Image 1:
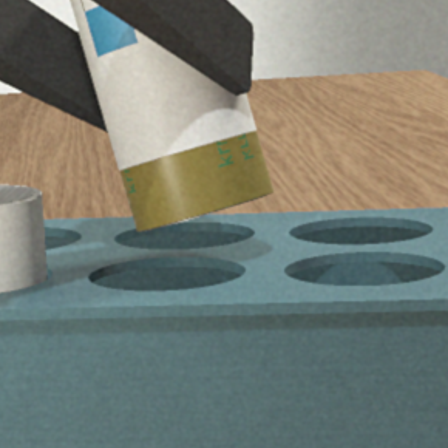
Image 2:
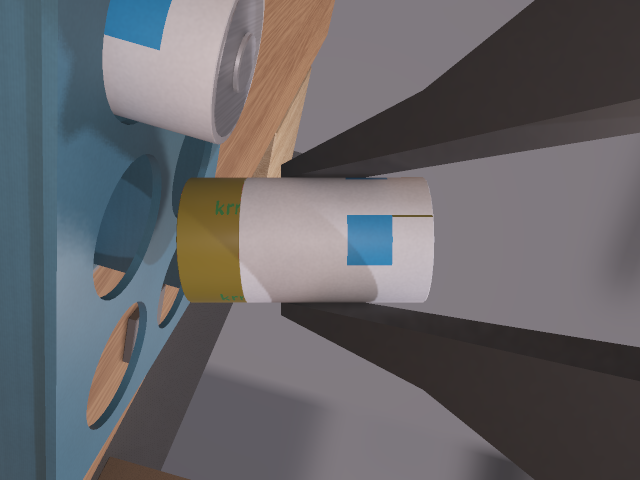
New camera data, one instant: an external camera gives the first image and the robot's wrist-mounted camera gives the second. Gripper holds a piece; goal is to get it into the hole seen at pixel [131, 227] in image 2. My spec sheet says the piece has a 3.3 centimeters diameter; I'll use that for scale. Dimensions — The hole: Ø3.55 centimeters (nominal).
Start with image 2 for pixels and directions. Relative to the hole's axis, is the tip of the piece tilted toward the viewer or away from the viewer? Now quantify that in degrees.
1.8 degrees away
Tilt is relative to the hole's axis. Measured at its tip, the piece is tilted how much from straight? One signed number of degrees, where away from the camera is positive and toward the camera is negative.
+1.8°
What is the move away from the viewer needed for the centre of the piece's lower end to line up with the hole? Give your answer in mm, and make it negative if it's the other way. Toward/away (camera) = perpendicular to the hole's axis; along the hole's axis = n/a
-17
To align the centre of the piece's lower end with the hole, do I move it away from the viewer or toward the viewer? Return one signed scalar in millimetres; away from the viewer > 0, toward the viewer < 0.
-17
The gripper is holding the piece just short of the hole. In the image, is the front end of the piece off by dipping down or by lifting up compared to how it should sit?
down
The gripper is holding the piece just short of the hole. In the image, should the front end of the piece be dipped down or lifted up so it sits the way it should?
up
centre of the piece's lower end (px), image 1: (205, 212)
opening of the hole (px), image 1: (166, 273)
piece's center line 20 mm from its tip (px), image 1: (181, 129)
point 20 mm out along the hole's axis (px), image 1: (162, 185)
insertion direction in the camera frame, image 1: [0.05, 0.97, 0.22]
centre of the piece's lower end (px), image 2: (192, 239)
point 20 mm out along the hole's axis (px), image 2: (213, 251)
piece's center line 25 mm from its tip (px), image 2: (286, 239)
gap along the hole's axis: 11 mm
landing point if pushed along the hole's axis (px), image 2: (153, 228)
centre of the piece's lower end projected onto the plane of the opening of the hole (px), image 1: (207, 258)
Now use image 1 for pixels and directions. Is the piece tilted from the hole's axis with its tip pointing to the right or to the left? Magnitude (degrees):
13.5 degrees right
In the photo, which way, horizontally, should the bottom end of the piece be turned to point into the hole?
Left
